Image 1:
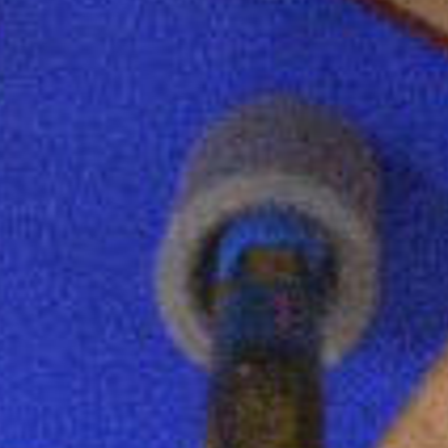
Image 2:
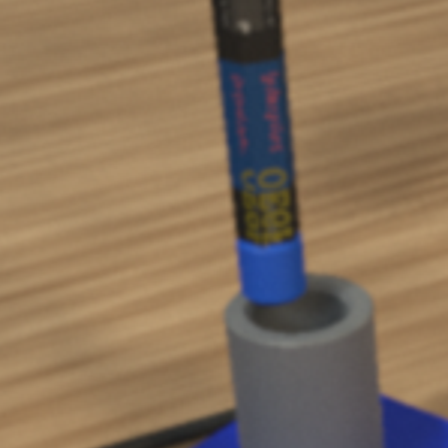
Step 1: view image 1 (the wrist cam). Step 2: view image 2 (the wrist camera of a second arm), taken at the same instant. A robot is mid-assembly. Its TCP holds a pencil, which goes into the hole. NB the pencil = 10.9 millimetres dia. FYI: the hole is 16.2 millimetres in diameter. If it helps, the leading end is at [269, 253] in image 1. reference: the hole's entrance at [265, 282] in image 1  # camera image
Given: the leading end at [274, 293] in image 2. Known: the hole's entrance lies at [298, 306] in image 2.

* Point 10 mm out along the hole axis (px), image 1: [261, 313]
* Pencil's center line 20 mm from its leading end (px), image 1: [267, 316]
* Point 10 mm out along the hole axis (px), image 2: [293, 252]
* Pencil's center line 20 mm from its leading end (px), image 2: [263, 179]
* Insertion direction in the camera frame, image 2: [0.00, 0.81, 0.58]
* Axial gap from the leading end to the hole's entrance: 2.0 mm
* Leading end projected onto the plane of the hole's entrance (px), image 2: [275, 304]
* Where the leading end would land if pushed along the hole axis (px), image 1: [270, 247]
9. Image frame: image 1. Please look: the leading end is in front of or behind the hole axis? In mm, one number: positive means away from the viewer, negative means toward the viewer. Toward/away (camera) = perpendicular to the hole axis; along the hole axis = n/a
-4.1
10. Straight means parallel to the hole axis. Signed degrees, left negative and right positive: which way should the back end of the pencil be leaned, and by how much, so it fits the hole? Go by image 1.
-2.0°
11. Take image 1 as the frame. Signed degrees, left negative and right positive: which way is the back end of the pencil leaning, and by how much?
+2.0°
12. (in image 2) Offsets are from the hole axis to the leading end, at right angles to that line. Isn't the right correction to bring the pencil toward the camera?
Yes
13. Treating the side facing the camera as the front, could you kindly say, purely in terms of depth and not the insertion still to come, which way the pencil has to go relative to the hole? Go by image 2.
Toward the front
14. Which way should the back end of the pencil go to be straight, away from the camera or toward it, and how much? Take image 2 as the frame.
Toward the camera, 2.0 degrees.
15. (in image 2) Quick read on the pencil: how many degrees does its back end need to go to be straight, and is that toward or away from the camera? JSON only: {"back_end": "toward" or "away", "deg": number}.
{"back_end": "toward", "deg": 2.0}
